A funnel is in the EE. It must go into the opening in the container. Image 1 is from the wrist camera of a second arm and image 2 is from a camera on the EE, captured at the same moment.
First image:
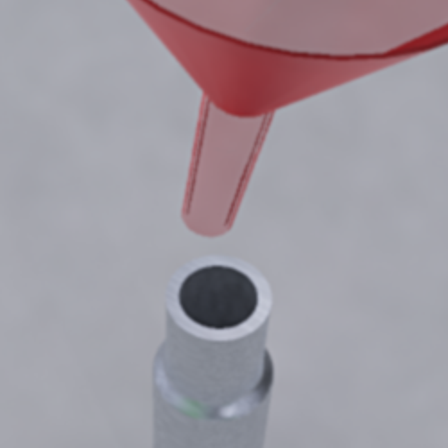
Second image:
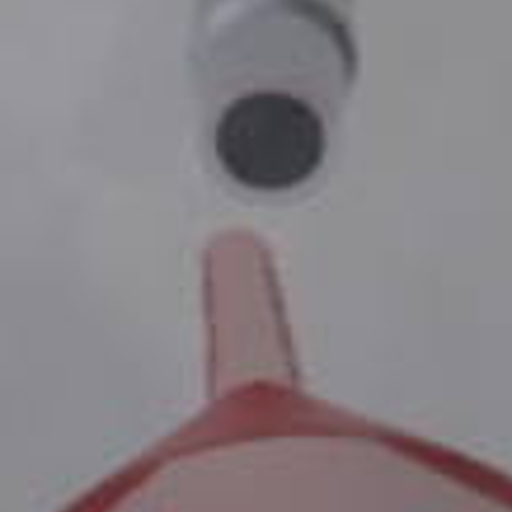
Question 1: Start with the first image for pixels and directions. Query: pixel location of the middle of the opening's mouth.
(218, 296)

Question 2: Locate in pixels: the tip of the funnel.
(207, 215)

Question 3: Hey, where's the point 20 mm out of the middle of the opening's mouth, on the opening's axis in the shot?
(223, 225)

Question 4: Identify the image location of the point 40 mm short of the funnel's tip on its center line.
(259, 28)

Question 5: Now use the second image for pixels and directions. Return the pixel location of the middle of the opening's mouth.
(269, 141)

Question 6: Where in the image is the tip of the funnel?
(236, 258)

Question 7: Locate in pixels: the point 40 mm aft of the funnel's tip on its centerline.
(270, 498)

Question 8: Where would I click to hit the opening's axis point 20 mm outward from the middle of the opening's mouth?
(267, 216)

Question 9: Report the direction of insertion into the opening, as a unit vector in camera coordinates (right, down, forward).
[0.12, -0.41, 0.90]

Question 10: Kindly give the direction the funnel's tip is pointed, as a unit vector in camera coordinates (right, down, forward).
[0.00, -0.48, 0.88]

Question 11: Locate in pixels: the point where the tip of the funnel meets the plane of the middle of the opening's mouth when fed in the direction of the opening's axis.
(243, 157)

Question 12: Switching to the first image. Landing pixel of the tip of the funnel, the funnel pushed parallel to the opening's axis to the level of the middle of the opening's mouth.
(202, 310)

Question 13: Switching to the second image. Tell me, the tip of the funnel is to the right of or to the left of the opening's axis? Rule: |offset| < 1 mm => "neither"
Left

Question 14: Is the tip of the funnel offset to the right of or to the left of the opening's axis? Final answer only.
Left

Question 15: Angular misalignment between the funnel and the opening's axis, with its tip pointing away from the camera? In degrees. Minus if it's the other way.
-4

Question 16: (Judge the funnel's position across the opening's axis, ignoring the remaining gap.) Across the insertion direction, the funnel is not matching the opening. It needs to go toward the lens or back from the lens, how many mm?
Toward the lens, 2.5 mm.

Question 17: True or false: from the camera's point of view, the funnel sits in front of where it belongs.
False

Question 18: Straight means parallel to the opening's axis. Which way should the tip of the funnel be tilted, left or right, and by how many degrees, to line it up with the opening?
Right, 7 degrees

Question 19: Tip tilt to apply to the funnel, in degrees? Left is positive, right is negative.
-7°
